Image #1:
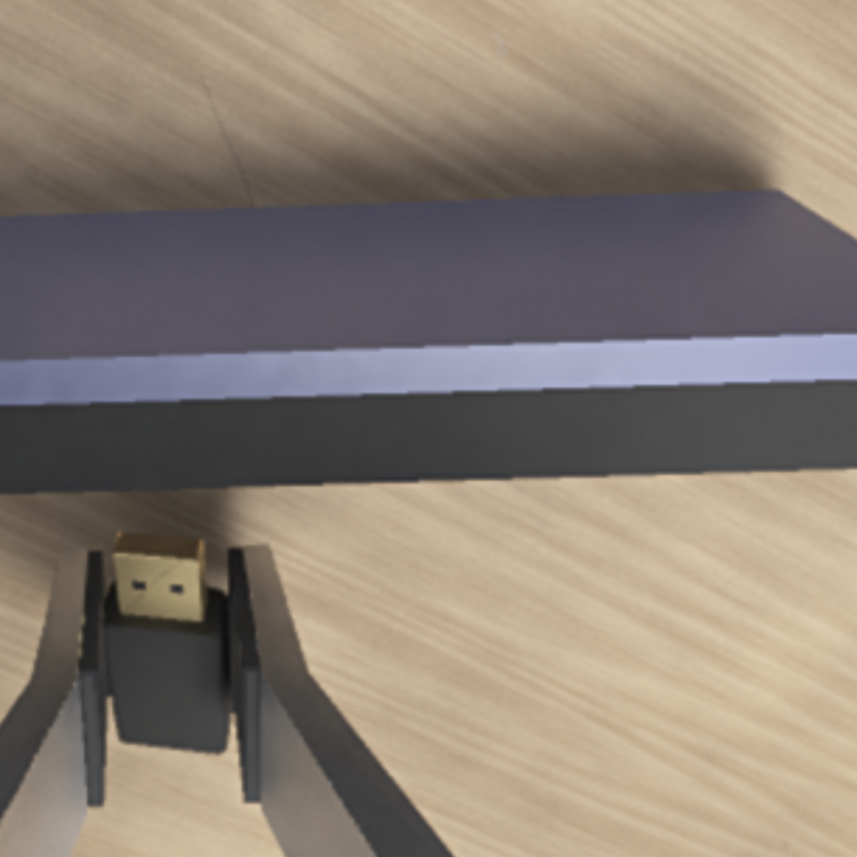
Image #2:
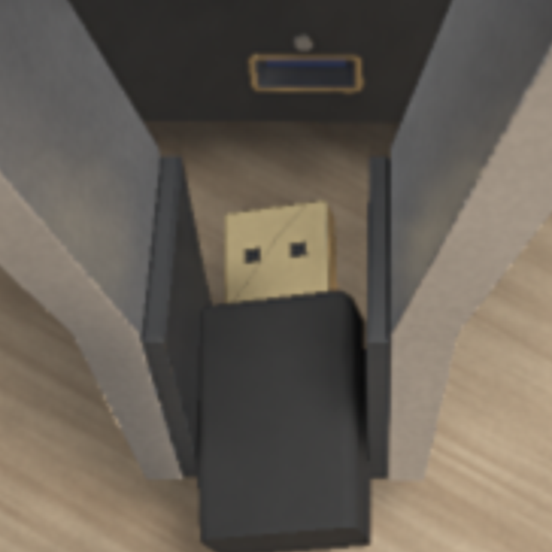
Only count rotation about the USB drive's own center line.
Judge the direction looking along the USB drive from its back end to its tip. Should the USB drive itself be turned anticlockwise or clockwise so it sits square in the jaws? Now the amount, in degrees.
clockwise, 11.2°
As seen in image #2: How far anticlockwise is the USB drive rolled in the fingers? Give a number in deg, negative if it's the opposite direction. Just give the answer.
11.2
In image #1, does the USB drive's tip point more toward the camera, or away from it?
toward
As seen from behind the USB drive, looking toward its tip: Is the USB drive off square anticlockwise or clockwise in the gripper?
anticlockwise
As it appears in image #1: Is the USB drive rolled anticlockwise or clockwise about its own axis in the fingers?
clockwise
